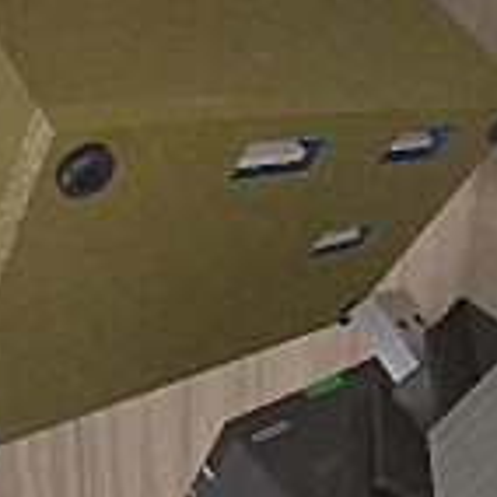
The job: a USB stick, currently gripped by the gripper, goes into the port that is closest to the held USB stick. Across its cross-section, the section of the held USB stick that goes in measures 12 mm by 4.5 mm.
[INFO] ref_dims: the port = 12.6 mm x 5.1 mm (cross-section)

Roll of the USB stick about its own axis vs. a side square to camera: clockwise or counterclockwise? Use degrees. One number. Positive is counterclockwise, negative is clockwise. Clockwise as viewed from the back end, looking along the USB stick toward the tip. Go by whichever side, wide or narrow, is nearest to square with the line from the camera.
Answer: 24.8
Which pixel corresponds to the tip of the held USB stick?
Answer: [376, 300]
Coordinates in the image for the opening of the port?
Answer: [344, 240]
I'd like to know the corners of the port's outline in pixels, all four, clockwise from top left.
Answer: [324, 234], [379, 222], [361, 245], [306, 259]
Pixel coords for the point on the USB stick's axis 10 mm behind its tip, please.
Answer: [418, 356]
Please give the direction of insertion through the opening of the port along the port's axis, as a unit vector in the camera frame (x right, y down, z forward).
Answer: [-0.61, -0.74, 0.27]
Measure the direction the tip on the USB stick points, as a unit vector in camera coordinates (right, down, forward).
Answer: [-0.58, -0.78, 0.23]
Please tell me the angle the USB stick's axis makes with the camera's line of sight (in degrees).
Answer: 77.6°
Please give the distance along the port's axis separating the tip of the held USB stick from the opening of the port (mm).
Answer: 9 mm
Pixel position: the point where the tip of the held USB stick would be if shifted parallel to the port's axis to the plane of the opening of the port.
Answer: [338, 252]
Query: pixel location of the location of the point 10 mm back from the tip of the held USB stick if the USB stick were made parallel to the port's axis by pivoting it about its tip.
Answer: [420, 354]
